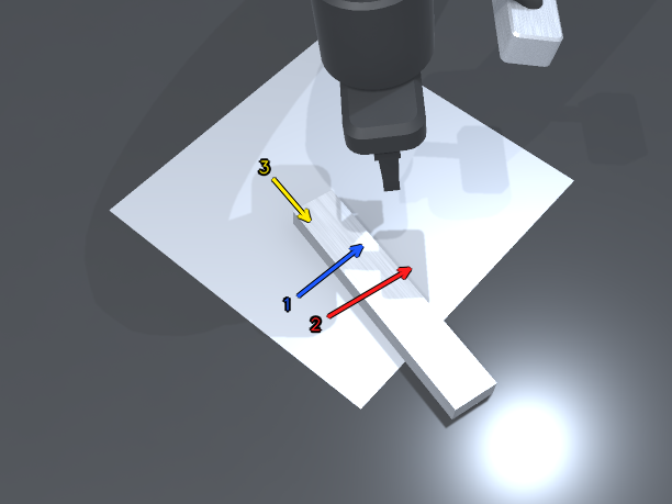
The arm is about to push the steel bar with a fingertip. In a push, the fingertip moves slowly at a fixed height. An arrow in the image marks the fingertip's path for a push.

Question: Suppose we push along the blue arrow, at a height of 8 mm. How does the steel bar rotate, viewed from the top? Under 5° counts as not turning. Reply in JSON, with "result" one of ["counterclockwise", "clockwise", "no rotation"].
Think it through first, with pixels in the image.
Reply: The push goes from (298, 295) to (360, 246).
In the image, it goes mostly right.
The center of mass is at (388, 298).
The push's line passes above the center of mass.
Pushing right, above the center of mass, turns it clockwise.
Answer: {"result": "clockwise"}
